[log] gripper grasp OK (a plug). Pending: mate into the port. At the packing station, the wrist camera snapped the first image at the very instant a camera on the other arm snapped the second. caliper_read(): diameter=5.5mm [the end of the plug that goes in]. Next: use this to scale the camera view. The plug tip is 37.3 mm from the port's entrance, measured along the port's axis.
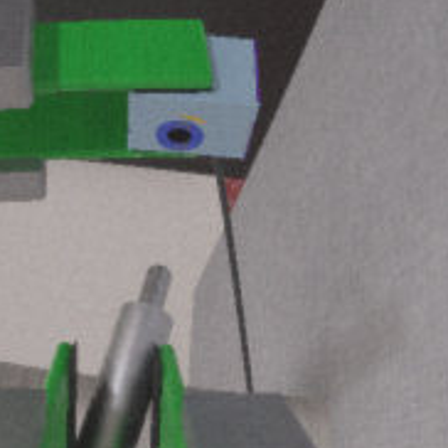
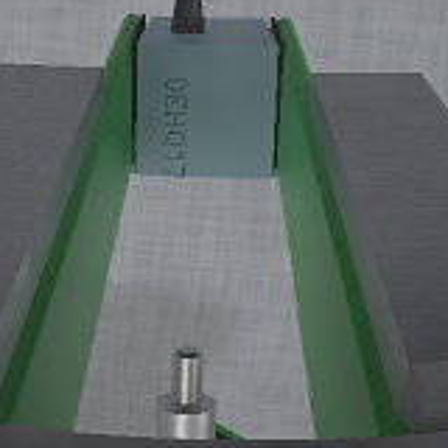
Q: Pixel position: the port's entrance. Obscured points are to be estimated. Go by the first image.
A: (179, 136)

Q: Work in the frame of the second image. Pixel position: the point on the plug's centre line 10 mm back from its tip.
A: (186, 397)

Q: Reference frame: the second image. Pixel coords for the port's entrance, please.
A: (185, 155)

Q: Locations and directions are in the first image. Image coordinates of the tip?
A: (161, 269)

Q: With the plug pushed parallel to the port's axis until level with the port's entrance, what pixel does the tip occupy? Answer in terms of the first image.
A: (169, 131)

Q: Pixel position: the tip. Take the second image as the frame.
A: (188, 349)

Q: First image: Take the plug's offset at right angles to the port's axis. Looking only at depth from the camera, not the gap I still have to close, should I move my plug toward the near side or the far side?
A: Toward the far side.

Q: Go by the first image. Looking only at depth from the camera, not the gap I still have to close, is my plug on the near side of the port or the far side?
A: It's on the near side.

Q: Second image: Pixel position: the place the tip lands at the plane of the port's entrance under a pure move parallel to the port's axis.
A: (193, 159)

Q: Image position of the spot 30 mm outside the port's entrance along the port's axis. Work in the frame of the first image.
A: (174, 244)

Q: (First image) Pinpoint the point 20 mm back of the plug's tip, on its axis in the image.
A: (134, 355)

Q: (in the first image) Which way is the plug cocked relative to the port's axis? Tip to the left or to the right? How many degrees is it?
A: 11.5° right

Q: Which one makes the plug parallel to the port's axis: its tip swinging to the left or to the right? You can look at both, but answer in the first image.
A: left
